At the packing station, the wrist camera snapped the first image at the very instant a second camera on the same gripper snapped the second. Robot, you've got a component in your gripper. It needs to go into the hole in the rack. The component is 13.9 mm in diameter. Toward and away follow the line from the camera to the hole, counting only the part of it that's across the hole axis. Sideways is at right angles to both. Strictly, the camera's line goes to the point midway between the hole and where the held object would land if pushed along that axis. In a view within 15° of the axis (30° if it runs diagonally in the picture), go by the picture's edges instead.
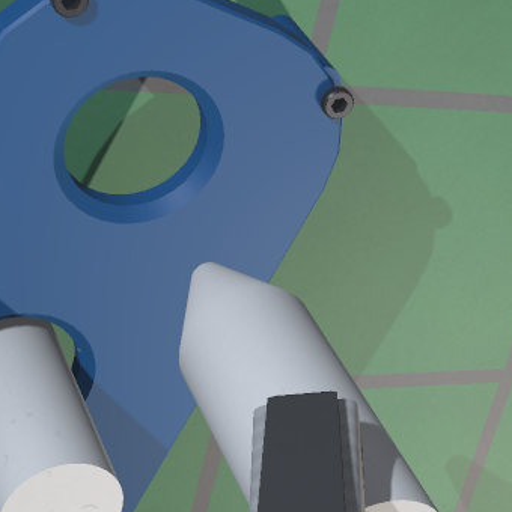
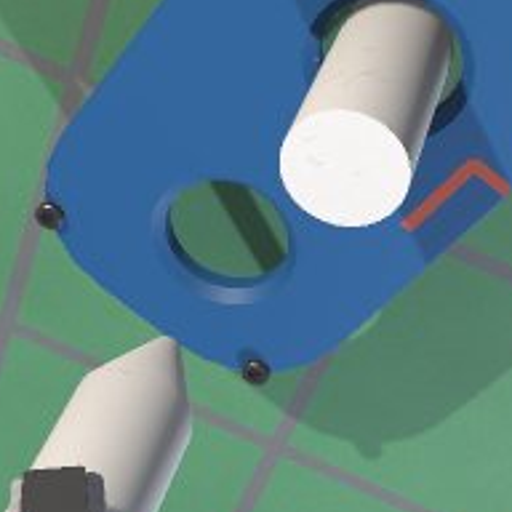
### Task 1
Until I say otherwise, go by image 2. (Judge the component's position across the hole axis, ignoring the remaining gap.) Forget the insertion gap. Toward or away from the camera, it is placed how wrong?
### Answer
Too much toward the camera
